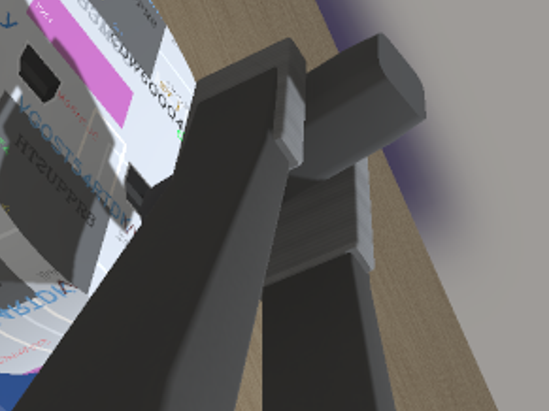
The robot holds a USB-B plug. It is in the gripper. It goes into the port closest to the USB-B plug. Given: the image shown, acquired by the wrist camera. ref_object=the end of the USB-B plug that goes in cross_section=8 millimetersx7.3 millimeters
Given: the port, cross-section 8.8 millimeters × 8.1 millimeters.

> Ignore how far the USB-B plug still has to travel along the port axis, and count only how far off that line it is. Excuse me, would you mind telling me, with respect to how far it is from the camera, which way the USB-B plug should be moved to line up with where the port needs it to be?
Farther from the camera
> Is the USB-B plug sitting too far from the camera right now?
No
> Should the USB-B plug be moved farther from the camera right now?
Yes
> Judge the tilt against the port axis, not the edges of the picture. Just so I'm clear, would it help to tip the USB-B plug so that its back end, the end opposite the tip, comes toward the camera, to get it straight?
No
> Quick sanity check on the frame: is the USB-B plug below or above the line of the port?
Below
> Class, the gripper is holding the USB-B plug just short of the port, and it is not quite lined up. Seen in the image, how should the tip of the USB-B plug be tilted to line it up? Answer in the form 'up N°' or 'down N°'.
up 6°
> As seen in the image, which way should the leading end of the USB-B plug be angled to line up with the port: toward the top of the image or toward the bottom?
top
